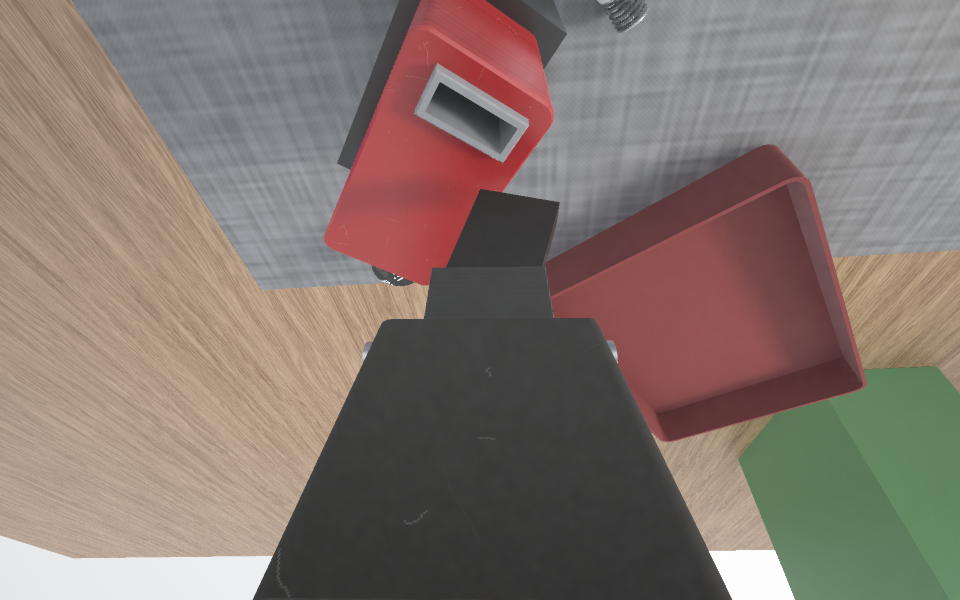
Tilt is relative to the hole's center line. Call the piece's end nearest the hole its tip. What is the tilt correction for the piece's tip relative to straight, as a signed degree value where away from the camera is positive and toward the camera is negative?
+8°

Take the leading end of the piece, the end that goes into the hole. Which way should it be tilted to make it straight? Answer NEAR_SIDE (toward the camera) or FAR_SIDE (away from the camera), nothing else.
FAR_SIDE

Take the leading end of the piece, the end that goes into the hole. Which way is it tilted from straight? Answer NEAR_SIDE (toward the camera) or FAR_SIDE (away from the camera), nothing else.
NEAR_SIDE

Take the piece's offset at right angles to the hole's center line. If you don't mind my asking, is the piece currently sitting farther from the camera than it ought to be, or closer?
farther

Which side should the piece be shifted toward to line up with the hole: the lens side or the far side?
the lens side

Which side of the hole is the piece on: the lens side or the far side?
the far side

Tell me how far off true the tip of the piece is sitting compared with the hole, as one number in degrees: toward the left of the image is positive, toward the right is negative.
-16°

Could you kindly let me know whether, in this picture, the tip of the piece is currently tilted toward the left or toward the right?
The tip is tilted toward the right.

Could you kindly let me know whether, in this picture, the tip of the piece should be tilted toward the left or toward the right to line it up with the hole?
The tip should be tilted toward the left.

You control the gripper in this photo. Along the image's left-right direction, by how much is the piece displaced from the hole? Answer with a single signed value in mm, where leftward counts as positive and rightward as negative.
-10.2 mm

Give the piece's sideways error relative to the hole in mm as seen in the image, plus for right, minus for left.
+10.2 mm

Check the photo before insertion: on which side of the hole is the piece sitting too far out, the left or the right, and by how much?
The right, 10.2 mm

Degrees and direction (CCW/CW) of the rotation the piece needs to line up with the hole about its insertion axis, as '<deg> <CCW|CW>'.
32 CW

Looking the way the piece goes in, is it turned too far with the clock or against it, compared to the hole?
Against it
